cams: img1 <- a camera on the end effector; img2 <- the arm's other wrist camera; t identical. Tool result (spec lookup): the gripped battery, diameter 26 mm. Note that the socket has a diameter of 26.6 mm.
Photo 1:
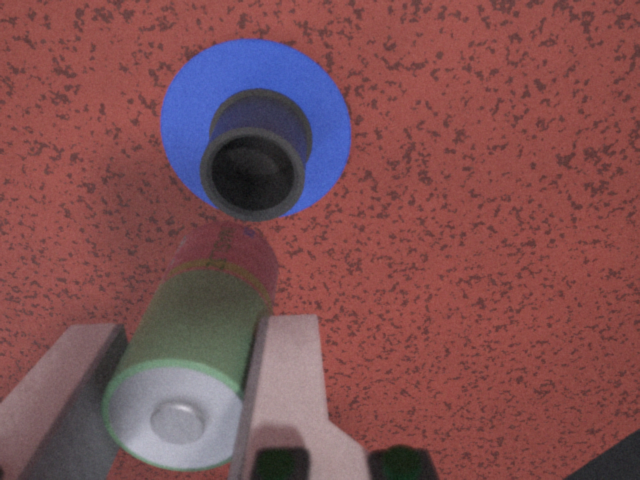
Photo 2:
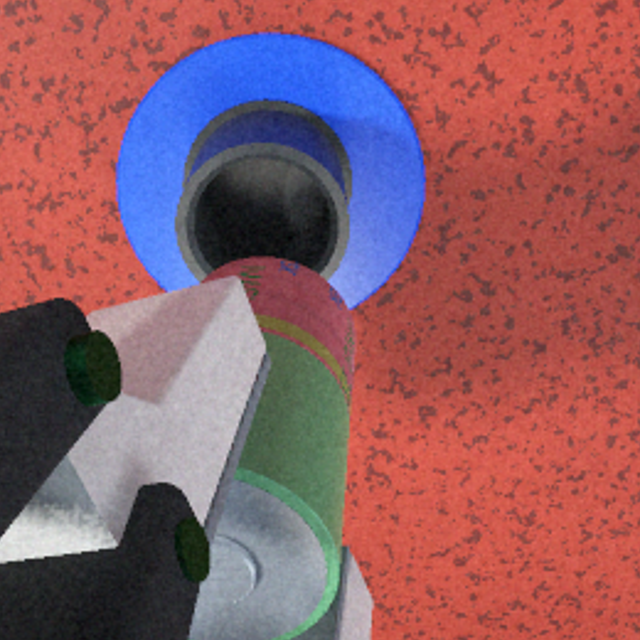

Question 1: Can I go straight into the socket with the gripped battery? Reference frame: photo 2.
No. Tilt the gripped battery's tail end 5 deg right and 2 deg closer to the camera, pivoting on its tip. Move the gripped battery 3 mm left and 1 mm closer to the camera. Then push it straight in.
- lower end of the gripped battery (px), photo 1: (227, 267)
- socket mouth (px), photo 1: (252, 177)
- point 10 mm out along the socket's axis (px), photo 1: (248, 192)
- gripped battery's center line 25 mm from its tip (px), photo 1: (207, 328)
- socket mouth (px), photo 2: (262, 228)
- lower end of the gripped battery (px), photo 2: (268, 337)
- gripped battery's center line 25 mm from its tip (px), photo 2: (244, 431)
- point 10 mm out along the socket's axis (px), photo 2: (260, 246)
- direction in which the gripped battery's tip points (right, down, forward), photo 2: [-0.05, -0.40, 0.91]
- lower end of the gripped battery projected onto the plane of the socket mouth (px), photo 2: (274, 233)
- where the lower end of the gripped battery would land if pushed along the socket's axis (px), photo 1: (247, 182)

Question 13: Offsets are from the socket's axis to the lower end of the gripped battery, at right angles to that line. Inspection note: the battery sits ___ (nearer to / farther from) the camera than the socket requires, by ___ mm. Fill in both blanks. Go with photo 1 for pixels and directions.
Farther from, 2 mm
